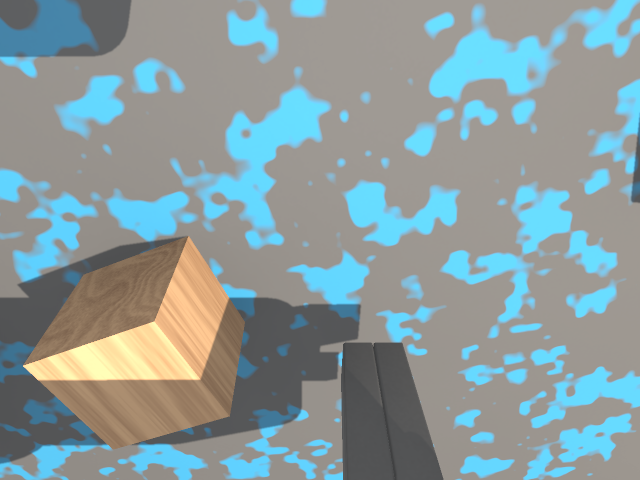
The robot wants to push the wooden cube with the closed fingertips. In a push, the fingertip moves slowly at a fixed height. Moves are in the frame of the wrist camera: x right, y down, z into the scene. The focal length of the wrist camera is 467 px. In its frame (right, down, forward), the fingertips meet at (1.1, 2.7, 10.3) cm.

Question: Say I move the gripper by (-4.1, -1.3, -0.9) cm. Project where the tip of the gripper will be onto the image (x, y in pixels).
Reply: (169, 309)

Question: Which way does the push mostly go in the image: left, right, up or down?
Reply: left

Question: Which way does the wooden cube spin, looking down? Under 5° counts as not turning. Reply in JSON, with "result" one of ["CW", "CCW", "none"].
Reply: {"result": "CCW"}

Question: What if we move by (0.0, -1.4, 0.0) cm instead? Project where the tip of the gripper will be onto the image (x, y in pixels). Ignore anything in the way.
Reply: (371, 297)

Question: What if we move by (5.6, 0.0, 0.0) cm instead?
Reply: (623, 361)
